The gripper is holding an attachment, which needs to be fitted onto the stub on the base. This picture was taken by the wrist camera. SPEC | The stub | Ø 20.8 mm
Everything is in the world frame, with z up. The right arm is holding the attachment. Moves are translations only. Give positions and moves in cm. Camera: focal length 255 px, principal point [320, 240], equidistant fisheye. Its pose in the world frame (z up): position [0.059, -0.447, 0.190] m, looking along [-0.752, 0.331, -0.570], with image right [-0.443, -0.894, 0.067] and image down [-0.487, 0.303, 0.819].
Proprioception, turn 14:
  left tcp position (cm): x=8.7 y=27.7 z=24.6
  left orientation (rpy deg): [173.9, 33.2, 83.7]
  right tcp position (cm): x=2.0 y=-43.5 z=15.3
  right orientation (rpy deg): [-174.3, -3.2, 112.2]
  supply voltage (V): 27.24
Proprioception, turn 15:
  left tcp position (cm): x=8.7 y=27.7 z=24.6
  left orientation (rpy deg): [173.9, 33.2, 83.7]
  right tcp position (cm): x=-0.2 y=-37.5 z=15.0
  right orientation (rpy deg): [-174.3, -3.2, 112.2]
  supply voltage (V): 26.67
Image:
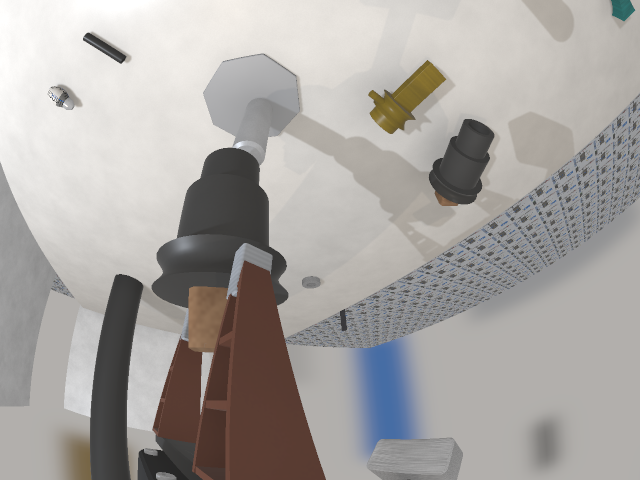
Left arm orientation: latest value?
[173.9, 33.2, 83.7]

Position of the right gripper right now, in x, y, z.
x=-0.2 y=-37.5 z=15.0

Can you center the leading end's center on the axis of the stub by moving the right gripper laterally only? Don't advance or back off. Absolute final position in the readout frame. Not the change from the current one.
x=-1.0 y=-37.6 z=15.0

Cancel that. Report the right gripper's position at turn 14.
x=2.0 y=-43.5 z=15.3

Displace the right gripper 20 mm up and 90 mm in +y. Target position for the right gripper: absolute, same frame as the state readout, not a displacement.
x=-0.2 y=-28.5 z=17.0
